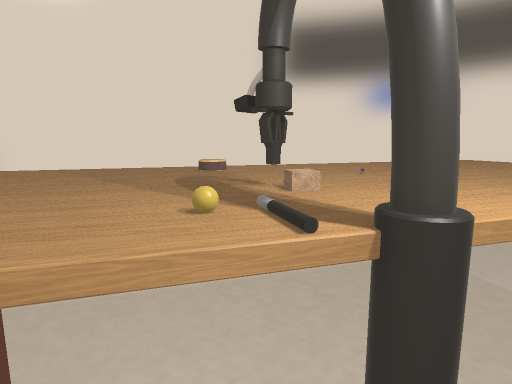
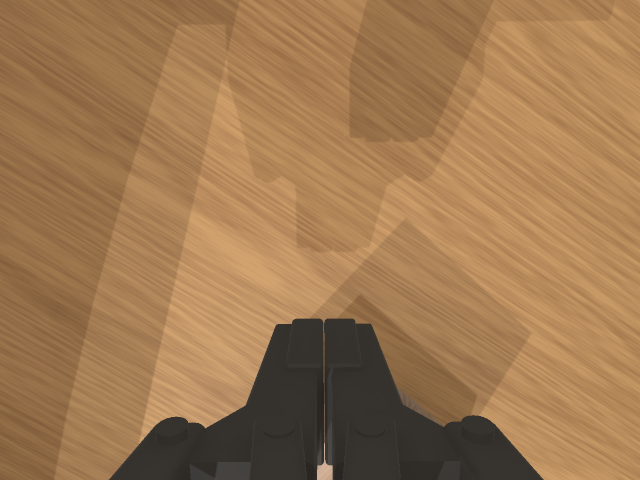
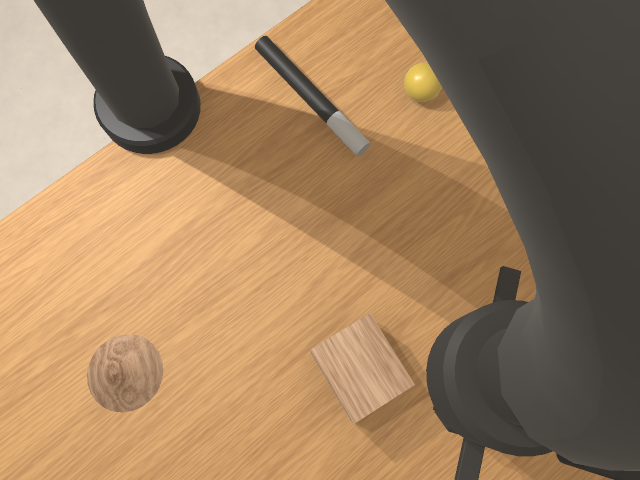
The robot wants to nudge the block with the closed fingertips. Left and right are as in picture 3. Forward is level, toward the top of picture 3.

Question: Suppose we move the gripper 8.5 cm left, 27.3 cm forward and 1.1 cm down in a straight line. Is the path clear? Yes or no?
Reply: Yes
